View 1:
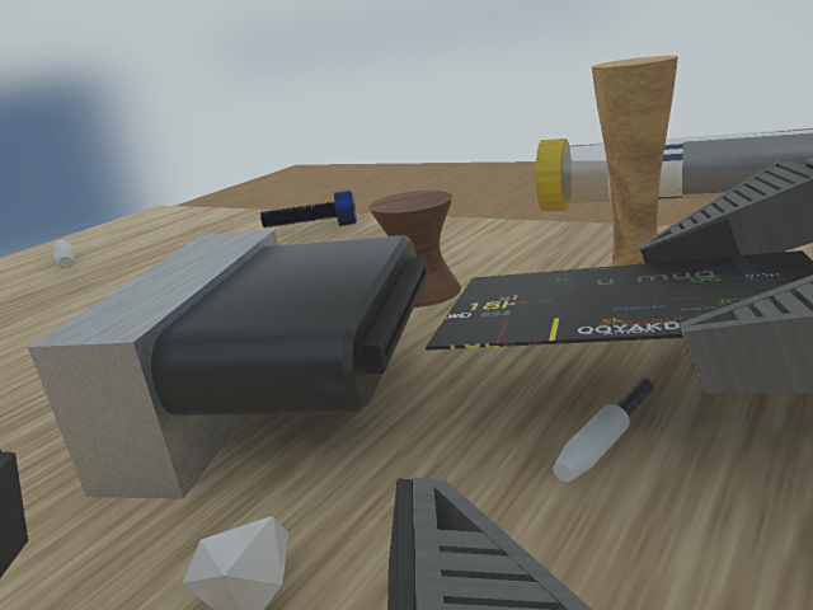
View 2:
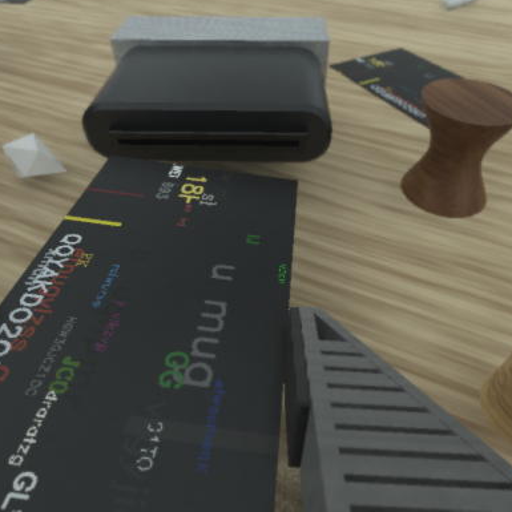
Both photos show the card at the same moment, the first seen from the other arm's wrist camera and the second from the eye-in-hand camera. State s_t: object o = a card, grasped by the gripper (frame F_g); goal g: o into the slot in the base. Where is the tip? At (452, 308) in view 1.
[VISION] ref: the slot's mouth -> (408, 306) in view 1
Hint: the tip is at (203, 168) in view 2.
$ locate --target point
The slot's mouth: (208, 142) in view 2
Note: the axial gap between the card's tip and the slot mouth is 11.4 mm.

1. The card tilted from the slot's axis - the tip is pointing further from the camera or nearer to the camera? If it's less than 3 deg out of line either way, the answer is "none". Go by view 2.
none

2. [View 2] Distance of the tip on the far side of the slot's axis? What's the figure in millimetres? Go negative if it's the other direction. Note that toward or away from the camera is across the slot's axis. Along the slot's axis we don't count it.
1

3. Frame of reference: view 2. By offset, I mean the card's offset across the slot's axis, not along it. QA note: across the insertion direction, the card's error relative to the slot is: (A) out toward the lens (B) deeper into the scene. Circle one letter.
B

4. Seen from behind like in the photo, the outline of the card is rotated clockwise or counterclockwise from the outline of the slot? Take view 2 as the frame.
clockwise

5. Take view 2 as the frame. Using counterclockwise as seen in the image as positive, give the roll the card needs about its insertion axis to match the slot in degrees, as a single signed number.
5
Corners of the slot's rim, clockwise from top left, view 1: (424, 266), (425, 272), (386, 358), (384, 350)
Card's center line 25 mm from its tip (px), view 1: (550, 302)
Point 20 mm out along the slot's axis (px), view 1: (484, 302)
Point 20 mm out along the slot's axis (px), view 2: (199, 183)
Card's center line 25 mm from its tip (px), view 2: (181, 226)
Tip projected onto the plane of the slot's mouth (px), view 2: (208, 146)
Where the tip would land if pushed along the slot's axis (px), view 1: (409, 311)
